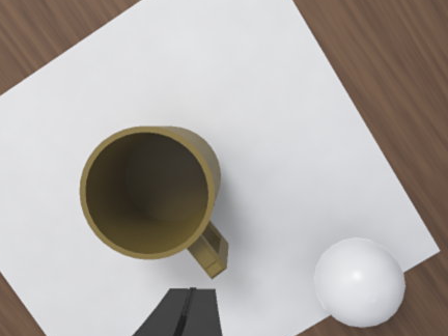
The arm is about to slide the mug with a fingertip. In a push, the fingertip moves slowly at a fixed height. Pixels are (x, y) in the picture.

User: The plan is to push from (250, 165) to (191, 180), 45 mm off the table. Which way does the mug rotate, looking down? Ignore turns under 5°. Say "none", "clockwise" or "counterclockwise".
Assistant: none
